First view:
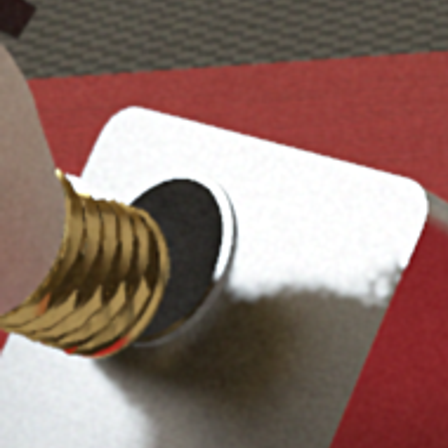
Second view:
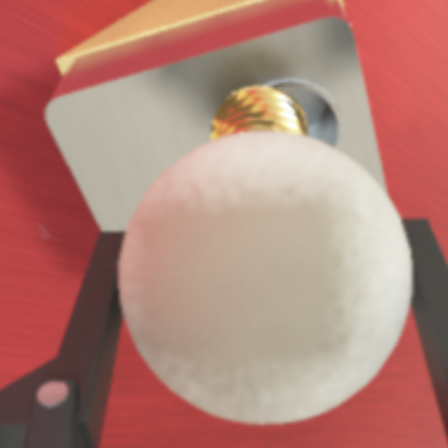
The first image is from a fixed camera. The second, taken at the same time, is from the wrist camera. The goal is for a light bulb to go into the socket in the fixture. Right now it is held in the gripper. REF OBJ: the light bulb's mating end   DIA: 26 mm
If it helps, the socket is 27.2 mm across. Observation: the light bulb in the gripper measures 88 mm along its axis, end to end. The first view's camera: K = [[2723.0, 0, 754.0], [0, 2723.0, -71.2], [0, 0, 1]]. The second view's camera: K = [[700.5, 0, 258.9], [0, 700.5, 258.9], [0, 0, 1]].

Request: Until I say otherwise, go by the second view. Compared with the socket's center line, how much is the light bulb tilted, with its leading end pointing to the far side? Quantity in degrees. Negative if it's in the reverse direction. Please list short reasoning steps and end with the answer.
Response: If it were straight, the light bulb would be seen about 26° from end-on
It's seen about 29° from end-on
Its tail end leans 29 - 26 = 3° to the far side, so its leading end points to the near side
Answer: -3

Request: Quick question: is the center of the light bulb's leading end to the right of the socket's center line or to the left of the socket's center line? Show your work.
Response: Leading end at [259, 128], socket at [288, 134]
Gap along the axis ≈ 2.5 mm
Pushed straight in, it lands at [258, 124]
Its miss has a component of 28.7 px left
Scale that way ≈ 3.72 px/mm
Offset = 28.7 / 3.72 = 7.7 mm
Answer: left

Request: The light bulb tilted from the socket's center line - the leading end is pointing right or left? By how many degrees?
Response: right, 1°

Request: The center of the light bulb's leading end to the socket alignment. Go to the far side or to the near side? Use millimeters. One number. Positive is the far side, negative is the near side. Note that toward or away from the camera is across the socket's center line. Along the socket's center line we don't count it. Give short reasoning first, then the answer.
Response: The second view: leading end at [259, 128], socket at [288, 134]
The first view: leading end at [110, 284], socket at [159, 255]
Let g be the gap along the axis, d the offset away from the second view's camera, and s the offset to the right in the second view
s ≈ -7.7 mm
In the second view it looks -2.7 mm out along the axis: 0.44 g + 0.9 d + 0.04 s = -2.7
In the first view it looks 4.7 mm out along the axis: 0.74 g - 0.67 d - 0.04 s = 4.7
Solving: g = 2.4 mm, d = -3.9 mm
Answer: 3.9
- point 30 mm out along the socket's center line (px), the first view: [28, 190]
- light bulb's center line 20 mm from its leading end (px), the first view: [25, 248]
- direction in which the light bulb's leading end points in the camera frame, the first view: [0.47, 0.38, 0.80]
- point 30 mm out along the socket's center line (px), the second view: [297, 190]
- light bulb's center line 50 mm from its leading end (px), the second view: [264, 247]
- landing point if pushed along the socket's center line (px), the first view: [121, 289]

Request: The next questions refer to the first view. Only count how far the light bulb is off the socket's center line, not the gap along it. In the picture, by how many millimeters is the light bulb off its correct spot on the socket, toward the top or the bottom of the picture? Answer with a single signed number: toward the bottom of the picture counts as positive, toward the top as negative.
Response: +7.4 mm
